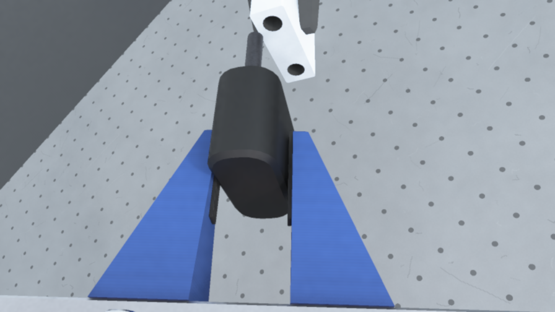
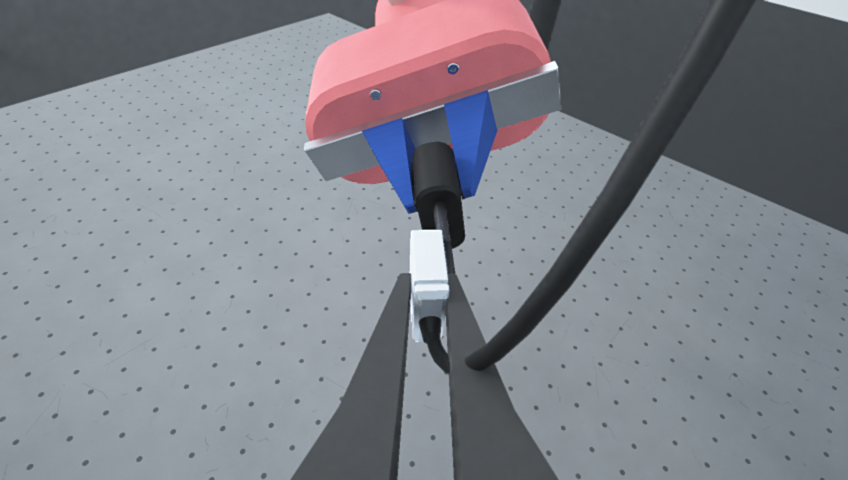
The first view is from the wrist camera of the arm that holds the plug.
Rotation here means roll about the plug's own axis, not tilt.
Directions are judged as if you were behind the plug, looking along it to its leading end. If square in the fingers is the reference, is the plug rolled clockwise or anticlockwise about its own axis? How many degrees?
9.9° anticlockwise
